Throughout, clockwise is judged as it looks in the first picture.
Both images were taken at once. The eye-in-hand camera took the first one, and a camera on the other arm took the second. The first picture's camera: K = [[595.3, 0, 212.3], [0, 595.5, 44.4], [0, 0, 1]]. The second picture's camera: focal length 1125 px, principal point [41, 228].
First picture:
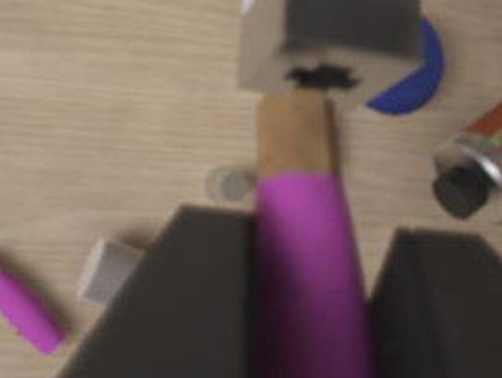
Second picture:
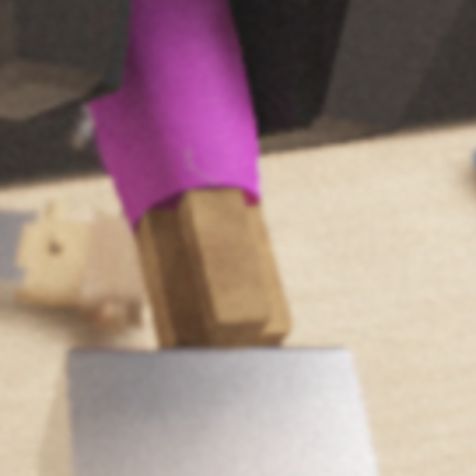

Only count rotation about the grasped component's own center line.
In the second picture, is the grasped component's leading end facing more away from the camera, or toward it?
toward
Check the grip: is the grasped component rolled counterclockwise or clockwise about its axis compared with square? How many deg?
11.0 degrees clockwise
